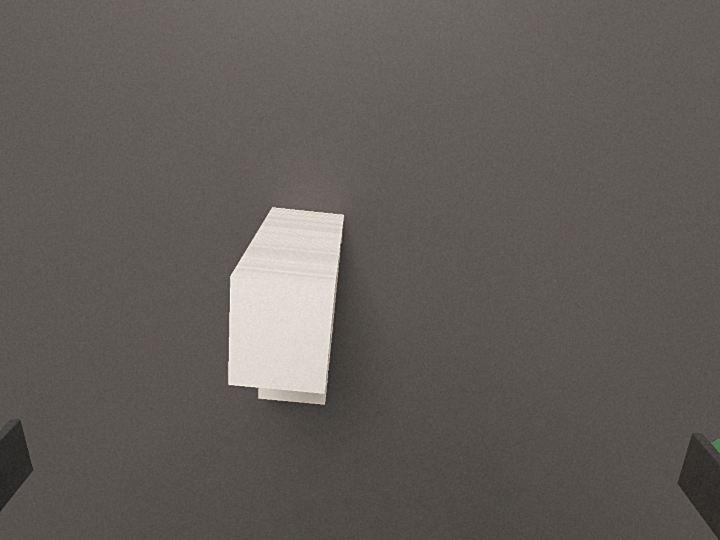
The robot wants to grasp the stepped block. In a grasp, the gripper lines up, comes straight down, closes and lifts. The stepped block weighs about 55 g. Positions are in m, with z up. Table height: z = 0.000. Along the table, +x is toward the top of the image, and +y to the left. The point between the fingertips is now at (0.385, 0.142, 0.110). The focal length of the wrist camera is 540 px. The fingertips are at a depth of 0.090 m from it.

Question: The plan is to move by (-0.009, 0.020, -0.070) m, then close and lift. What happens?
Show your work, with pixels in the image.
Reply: Open fingertips: (104, 308) and (476, 316)
Their height above the table: 0.040 m
Way in: clear.
The fingers overlap it by 0.023 m from their tips.
Width at the pads: 0.025 m
Once gripped, the pads press on it about 5° from head-on.
Weight: about 55 g
Center of mass: (295, 301), 0.003 m horizontally from the middle of where it's gripped
The pads can hold that.
Answer: It's held firmly, and lifts cleanly.

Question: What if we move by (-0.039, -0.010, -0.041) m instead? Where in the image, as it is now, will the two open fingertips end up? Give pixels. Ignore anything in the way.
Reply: (189, 459) and (603, 468)

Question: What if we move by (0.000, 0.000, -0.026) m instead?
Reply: (98, 362) and (616, 373)

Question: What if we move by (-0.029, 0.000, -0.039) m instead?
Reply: (143, 433) and (572, 442)

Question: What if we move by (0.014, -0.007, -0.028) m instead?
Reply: (128, 299) and (657, 309)

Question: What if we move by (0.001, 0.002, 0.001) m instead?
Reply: (12, 439) and (675, 453)
